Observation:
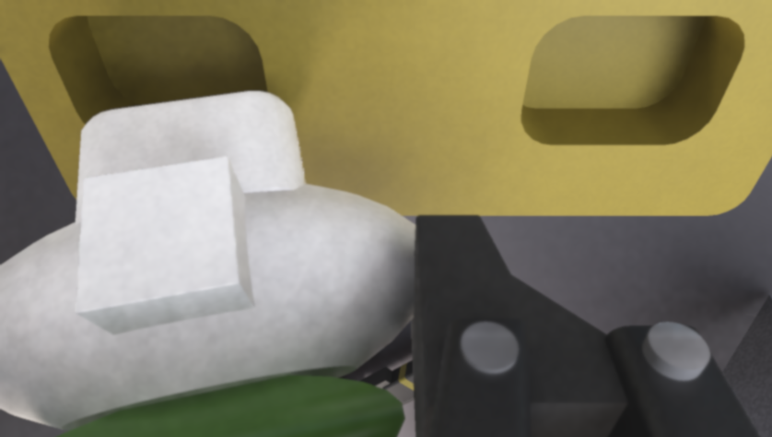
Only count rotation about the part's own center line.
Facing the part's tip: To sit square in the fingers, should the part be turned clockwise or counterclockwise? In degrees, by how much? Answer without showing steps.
clockwise, 2.4 degrees

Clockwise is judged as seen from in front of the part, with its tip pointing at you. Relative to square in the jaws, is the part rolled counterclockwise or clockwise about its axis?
counterclockwise

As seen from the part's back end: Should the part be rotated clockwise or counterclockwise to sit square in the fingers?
counterclockwise
